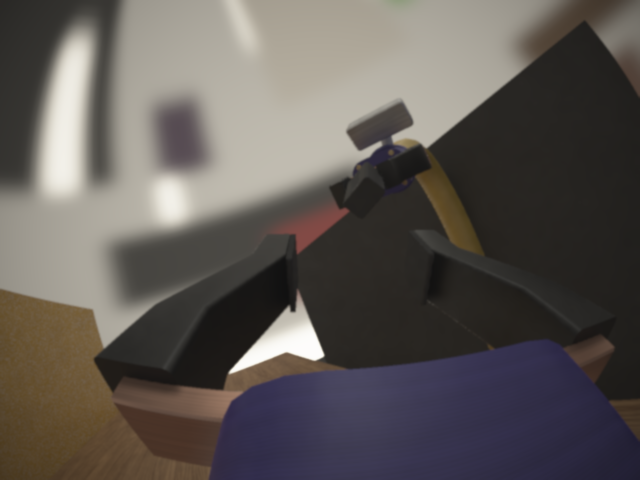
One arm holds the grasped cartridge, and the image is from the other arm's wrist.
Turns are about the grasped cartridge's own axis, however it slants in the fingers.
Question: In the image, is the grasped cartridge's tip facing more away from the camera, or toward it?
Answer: toward
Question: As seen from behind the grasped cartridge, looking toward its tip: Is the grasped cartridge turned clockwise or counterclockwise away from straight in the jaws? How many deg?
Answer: clockwise, 24 degrees
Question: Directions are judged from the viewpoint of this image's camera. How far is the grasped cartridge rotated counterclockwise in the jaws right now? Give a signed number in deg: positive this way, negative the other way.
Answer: 24
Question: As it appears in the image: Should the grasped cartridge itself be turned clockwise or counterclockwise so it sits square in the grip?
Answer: clockwise
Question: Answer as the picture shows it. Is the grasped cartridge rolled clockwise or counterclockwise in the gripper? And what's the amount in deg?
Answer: counterclockwise, 24 degrees
